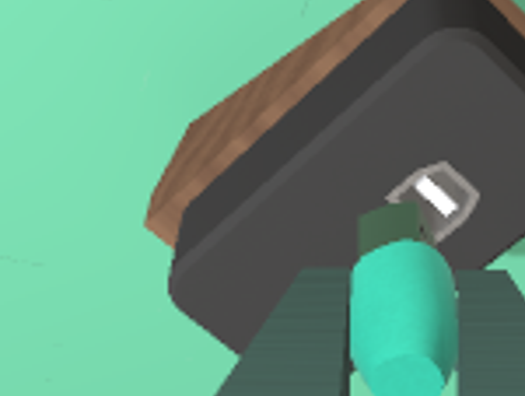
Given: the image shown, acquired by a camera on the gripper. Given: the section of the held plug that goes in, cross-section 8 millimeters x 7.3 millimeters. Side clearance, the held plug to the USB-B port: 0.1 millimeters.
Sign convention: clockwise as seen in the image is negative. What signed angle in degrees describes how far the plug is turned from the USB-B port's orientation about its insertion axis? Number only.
-19
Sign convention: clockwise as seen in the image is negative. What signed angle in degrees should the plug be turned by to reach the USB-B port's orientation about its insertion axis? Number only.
19
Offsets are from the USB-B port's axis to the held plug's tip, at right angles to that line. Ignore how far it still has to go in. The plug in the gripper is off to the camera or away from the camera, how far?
To the camera, 6.1 mm.
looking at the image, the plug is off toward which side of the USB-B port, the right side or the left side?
the left side
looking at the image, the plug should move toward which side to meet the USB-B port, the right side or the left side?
the right side
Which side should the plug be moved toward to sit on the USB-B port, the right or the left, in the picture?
right
